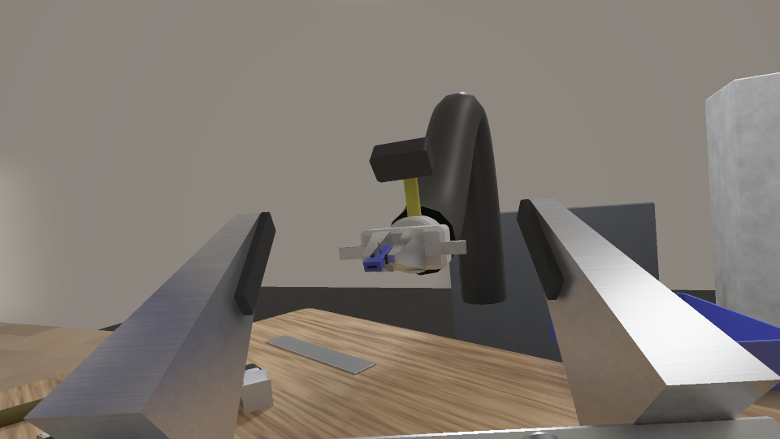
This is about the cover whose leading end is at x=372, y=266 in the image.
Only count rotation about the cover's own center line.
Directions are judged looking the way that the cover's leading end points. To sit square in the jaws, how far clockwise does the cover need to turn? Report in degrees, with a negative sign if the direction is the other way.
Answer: -1
